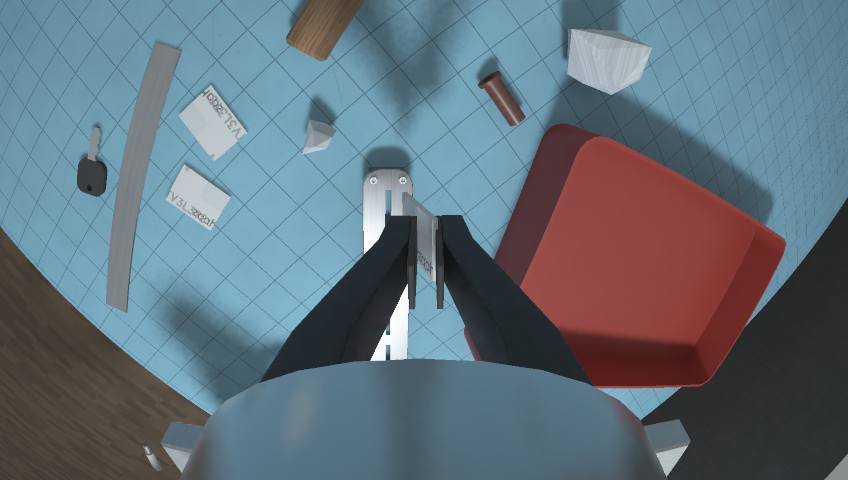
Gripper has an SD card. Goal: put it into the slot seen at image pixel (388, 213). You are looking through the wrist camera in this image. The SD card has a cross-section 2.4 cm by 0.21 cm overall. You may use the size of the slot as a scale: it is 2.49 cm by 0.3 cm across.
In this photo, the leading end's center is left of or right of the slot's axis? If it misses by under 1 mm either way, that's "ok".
right
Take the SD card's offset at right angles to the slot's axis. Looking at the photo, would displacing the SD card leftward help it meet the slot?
Yes
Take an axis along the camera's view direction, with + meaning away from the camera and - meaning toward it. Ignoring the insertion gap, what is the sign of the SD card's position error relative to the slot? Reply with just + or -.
-
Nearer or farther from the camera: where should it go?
farther
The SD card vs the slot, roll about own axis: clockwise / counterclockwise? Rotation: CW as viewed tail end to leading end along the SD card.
counterclockwise
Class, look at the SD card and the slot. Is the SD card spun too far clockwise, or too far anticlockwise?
anticlockwise
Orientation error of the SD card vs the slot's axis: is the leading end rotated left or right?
left
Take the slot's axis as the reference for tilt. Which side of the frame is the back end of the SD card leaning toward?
Right
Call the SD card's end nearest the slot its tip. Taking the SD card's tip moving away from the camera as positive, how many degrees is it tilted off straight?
-3°
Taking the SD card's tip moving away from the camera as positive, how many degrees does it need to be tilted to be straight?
3°
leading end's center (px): [405, 219]
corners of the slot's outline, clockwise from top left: [385, 189], [391, 189], [390, 235], [385, 235]
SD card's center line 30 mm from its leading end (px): [433, 249]
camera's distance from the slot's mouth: 20.3 cm
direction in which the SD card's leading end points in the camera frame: [-0.37, -0.39, 0.84]
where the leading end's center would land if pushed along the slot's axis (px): [395, 192]
